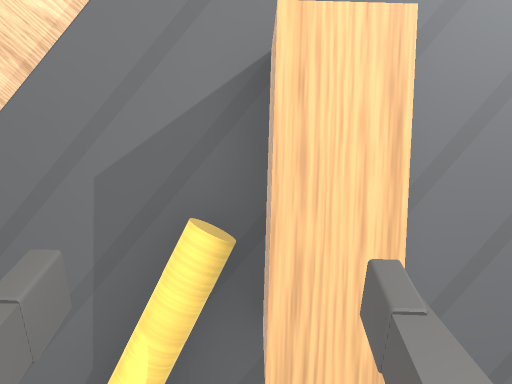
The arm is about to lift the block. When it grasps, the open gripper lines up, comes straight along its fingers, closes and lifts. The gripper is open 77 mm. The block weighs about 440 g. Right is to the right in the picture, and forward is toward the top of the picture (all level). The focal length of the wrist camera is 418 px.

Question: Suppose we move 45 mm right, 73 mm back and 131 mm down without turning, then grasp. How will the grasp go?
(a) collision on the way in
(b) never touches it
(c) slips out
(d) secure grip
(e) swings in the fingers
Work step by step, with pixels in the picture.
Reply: Open fingertips: (249, 342) and (381, 346)
Their height above the table: 15 mm
Way in: clear.
The fingers overlap it by 11 mm from their tips.
Width at the pads: 58 mm
Once gripped, the pads press on it head-on.
Weight: about 440 g
Center of mass: (325, 197)
That's more twist than the pads can resist.
Answer: e
